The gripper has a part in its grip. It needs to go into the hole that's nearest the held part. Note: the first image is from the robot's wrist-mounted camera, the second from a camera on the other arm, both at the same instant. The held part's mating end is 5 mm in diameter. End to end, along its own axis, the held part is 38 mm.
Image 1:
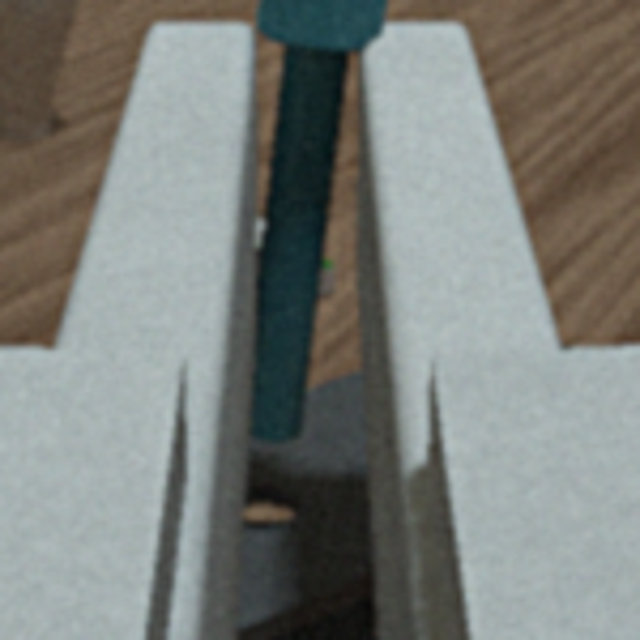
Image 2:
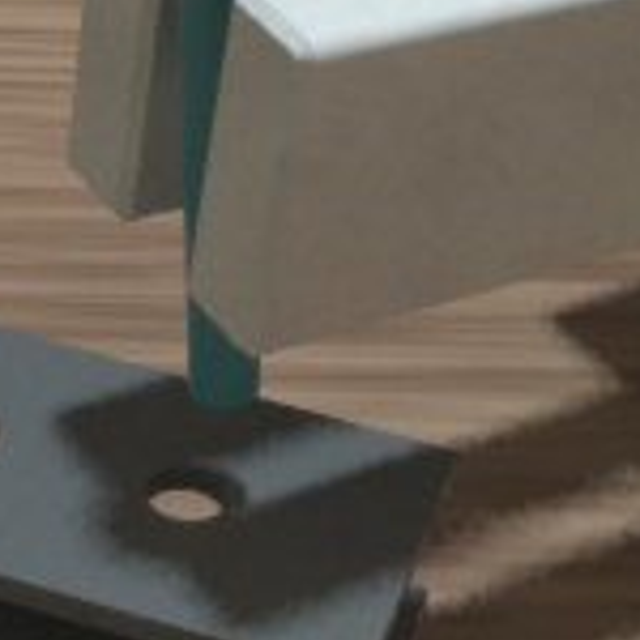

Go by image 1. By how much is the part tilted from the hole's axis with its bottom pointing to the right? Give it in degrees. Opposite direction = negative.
-4
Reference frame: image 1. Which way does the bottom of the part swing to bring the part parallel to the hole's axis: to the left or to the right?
Right
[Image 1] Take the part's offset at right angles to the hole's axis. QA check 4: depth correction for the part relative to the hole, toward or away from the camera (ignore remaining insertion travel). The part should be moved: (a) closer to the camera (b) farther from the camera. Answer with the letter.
b
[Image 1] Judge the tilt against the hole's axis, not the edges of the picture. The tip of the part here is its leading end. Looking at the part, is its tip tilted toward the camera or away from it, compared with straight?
toward
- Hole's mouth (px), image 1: (264, 501)
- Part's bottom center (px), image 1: (269, 428)
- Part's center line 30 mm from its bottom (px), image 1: (315, 65)
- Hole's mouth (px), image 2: (186, 492)
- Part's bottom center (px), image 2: (224, 387)
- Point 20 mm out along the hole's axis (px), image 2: (210, 259)
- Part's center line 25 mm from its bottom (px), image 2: (220, 55)
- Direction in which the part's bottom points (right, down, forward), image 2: [0.02, 0.70, 0.72]
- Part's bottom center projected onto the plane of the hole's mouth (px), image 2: (213, 481)
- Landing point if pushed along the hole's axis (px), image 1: (266, 517)
